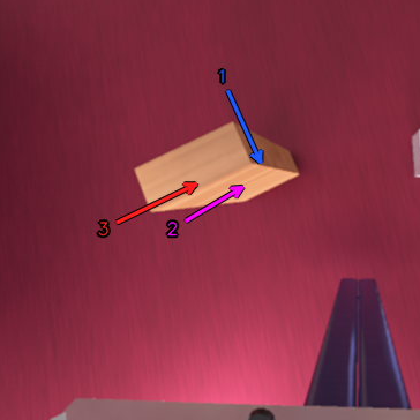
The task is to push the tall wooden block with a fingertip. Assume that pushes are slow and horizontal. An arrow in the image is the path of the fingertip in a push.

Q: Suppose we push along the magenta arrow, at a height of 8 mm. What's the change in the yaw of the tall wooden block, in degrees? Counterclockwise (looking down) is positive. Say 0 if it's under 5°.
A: 0
